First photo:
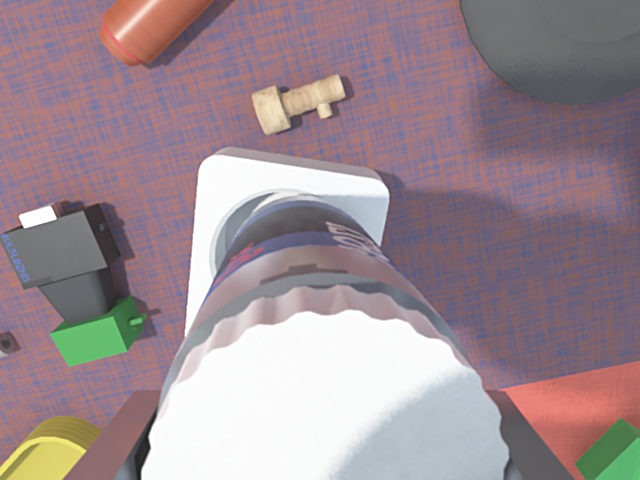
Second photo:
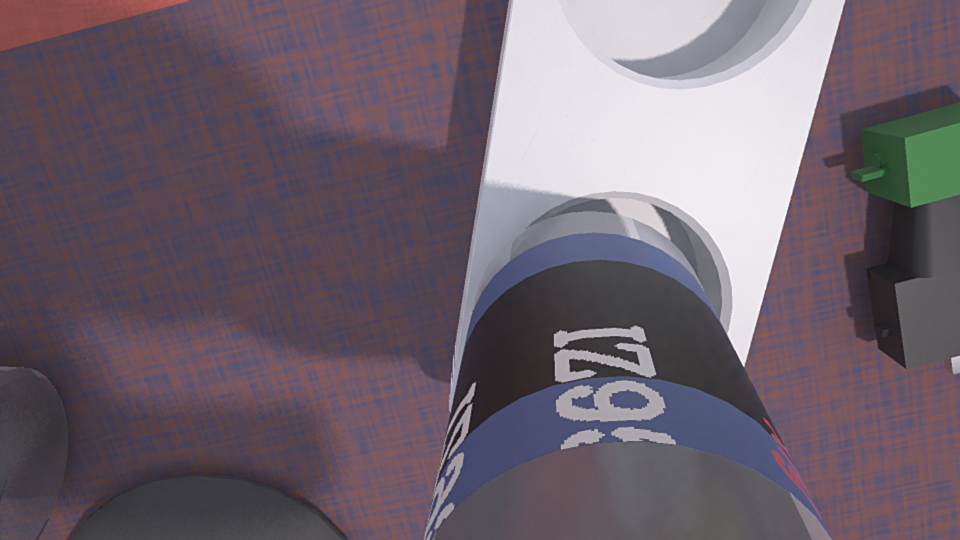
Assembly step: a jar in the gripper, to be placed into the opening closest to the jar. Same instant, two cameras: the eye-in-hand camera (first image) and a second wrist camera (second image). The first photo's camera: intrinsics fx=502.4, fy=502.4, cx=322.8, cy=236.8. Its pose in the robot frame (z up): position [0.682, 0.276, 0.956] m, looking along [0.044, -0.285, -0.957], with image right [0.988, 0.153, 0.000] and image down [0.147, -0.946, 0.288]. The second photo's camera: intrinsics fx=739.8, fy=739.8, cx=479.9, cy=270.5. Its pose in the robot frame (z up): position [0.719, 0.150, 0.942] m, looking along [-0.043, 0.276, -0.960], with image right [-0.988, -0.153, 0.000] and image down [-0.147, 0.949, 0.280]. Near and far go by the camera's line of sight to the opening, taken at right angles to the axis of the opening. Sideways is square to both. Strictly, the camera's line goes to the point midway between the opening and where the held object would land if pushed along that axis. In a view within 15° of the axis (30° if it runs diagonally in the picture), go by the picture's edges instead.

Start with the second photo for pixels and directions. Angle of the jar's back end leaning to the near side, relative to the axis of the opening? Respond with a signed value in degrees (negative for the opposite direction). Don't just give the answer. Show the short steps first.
Leading end at [586, 317]
50 mm back along its center line: [601, 434]
If it were straight, that would be at [624, 411]
The difference has a component of 13.3 px to the far side
At about 4.93 px/mm, that's 13.3 / 4.93 = 2.7 mm
Its back end leans asin(2.7 / 50) = 3° that way, so its leading end points to the near side
So: -3

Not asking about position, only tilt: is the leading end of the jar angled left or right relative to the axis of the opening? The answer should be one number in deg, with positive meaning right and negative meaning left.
6
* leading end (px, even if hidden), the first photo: [300, 265]
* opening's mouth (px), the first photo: [284, 262]
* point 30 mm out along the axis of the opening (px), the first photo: [278, 292]
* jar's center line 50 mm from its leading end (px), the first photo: [306, 307]
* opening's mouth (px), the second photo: [610, 311]
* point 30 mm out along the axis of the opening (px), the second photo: [634, 358]
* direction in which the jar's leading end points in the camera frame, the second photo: [0.08, -0.37, 0.93]
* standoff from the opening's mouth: 3.8 mm
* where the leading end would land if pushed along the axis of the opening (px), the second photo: [584, 312]
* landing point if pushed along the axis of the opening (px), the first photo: [301, 262]
